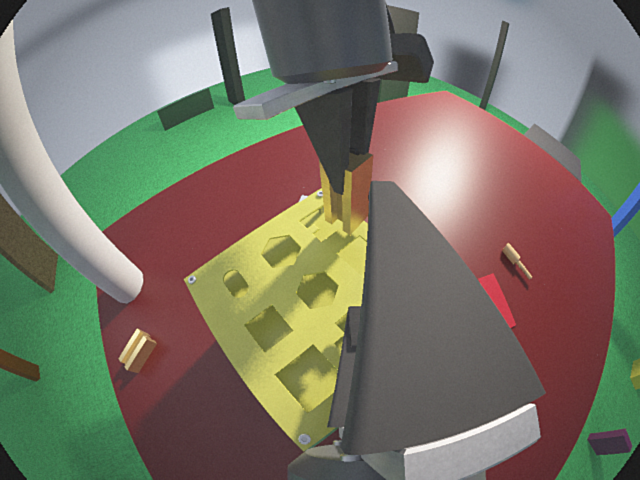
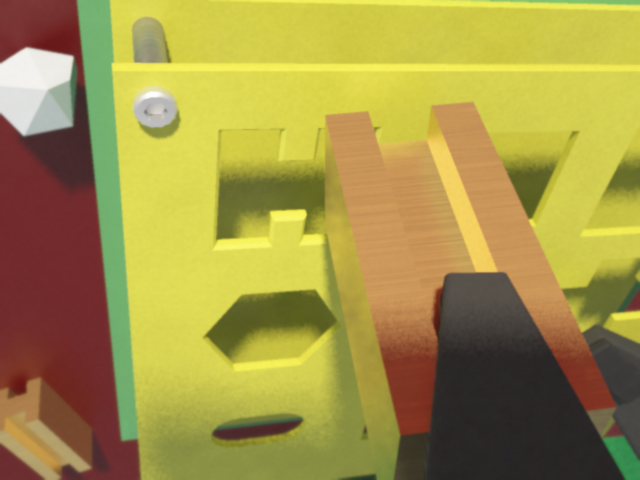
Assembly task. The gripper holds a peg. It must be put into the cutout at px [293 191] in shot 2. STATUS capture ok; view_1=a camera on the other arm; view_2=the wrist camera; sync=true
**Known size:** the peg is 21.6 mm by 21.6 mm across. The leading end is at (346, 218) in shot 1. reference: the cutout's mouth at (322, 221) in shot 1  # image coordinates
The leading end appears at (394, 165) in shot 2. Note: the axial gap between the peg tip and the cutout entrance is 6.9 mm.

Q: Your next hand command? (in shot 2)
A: Tilt the peg's back end 4° to the right, pivoting on its leading end. Twist it 8° clockwise, as seen from its back end. Shift the peg 16.5 mm to the left and 4.5 mm away from the viewer. Then slide it straight in.
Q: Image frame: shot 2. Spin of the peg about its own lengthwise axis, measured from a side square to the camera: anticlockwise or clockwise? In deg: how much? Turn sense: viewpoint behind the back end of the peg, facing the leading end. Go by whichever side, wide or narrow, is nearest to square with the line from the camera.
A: 17° clockwise
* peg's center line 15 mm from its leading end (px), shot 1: (346, 202)
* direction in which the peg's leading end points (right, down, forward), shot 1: [0.08, 0.61, 0.79]
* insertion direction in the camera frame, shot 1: [0.02, 0.58, 0.82]
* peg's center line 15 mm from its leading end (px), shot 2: (416, 235)
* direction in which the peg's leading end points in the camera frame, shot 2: [-0.14, -0.72, 0.68]
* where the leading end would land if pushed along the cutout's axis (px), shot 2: (382, 137)
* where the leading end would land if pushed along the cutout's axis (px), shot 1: (346, 224)
